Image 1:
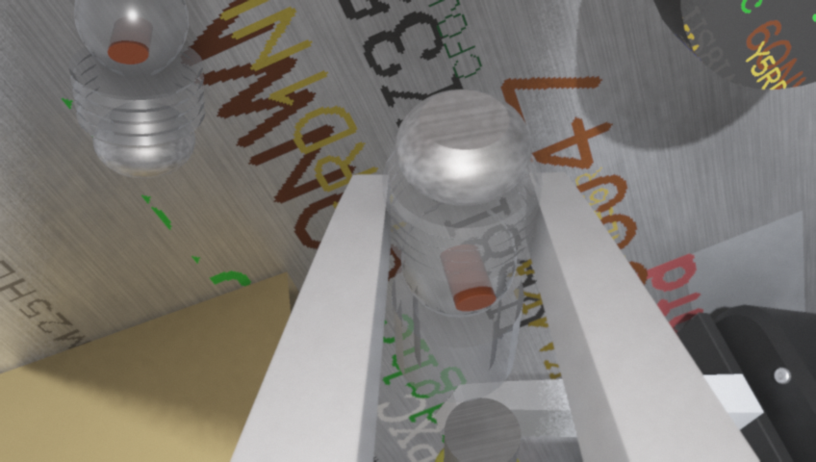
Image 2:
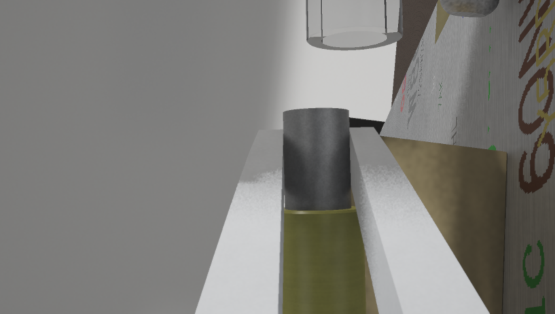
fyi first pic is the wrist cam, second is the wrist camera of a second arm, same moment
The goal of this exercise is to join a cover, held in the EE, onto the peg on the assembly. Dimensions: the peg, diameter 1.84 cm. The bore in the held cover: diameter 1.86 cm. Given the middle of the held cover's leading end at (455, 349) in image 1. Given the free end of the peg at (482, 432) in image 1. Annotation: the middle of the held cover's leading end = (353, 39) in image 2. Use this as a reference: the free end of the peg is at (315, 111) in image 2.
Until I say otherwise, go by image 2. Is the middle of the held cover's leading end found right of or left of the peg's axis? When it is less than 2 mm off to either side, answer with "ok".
Right
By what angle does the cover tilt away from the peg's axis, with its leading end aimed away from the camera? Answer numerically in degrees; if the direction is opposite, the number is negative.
0
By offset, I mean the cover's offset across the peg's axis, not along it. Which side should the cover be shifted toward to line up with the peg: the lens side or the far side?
the lens side
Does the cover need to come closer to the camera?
Yes.
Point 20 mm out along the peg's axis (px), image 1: (486, 391)
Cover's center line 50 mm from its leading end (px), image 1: (461, 201)
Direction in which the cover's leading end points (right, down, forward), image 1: [0.03, 0.65, 0.76]
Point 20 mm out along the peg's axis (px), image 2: (314, 40)
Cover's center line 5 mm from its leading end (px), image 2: (353, 22)
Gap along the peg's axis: 20.9 mm
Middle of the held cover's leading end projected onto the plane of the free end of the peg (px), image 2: (355, 112)
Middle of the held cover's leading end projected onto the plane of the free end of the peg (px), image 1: (453, 393)
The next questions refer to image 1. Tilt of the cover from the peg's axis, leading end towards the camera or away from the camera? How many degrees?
0°
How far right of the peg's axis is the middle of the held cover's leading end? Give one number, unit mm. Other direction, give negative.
-7.7
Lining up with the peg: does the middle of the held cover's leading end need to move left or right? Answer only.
Right
